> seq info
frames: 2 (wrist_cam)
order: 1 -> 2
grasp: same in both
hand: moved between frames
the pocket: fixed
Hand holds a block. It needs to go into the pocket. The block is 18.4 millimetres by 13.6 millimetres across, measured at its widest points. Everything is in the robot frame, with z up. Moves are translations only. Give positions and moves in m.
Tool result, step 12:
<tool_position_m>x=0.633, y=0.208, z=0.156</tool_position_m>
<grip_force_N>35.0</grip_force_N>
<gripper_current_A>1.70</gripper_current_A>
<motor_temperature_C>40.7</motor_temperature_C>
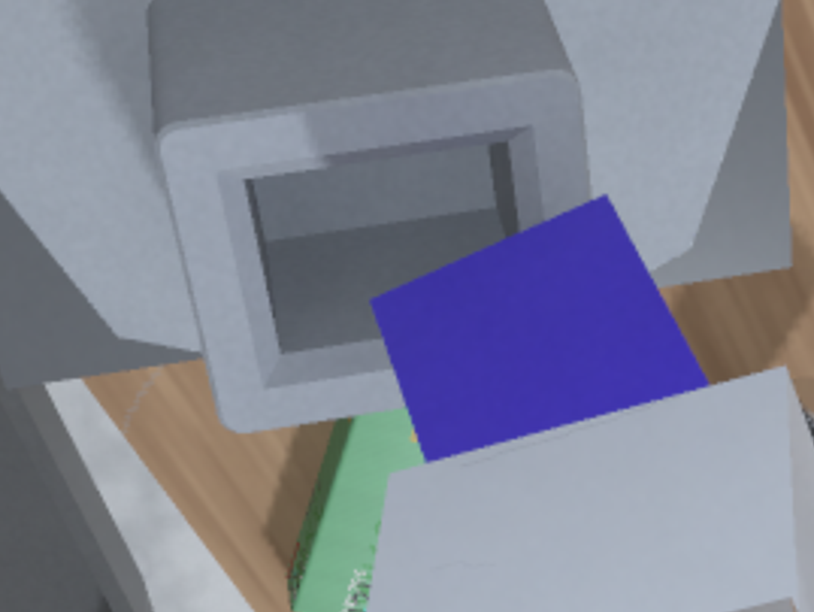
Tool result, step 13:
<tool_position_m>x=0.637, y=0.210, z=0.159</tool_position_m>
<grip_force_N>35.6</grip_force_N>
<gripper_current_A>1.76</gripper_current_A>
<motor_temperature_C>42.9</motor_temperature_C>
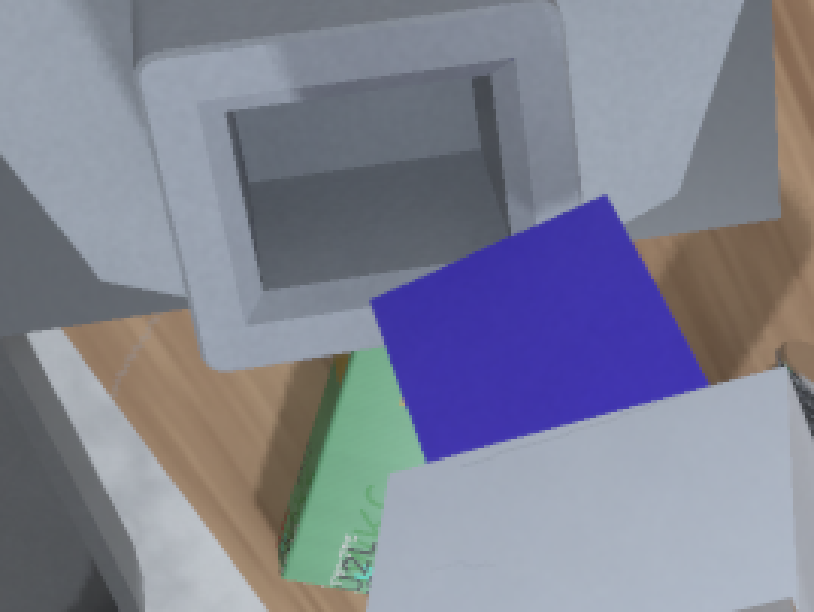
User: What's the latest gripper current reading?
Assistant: 1.76 A
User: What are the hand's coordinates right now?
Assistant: x=0.637, y=0.210, z=0.159
